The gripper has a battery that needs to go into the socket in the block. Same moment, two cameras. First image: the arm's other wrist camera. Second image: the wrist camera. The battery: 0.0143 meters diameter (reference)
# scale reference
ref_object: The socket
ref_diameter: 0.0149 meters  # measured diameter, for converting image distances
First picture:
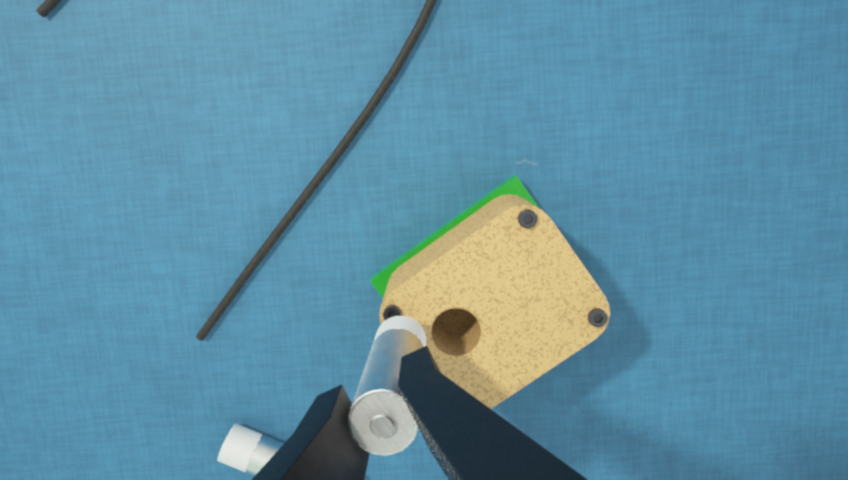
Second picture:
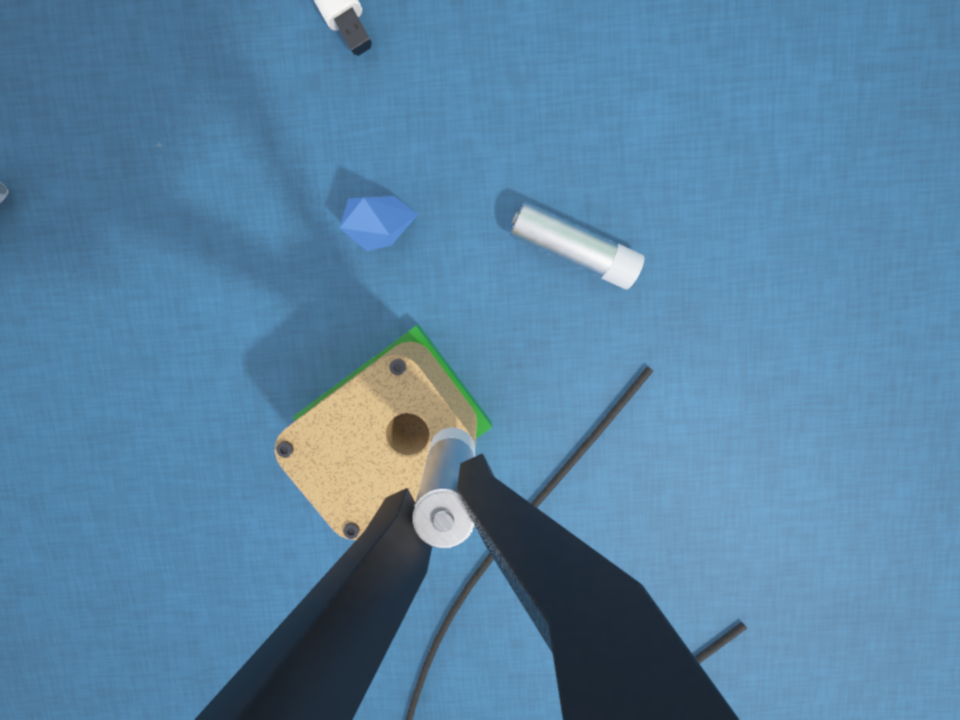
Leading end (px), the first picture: (401, 339)
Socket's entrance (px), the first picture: (456, 332)
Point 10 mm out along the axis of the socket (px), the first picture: (457, 344)
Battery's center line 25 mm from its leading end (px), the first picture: (393, 374)
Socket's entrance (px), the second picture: (407, 434)
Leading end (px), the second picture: (452, 448)
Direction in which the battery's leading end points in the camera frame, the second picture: [-0.01, -0.16, 0.99]
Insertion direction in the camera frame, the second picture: [0.01, -0.17, 0.99]
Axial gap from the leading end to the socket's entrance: 10.2 mm
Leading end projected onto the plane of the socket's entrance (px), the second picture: (454, 438)
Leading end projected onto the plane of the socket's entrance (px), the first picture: (402, 328)

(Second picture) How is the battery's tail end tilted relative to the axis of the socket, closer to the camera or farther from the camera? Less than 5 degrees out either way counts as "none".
none

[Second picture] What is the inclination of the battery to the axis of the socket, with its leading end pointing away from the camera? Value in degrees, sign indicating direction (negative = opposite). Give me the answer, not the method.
1

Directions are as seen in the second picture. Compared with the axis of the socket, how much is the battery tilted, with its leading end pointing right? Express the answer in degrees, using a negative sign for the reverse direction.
-1

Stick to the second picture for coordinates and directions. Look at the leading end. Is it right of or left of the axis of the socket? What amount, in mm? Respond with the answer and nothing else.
15.6 mm right

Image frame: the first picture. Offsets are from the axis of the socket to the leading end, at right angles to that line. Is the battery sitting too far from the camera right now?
No

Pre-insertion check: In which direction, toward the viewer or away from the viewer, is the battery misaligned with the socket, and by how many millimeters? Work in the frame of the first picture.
Toward the viewer, 1.2 mm
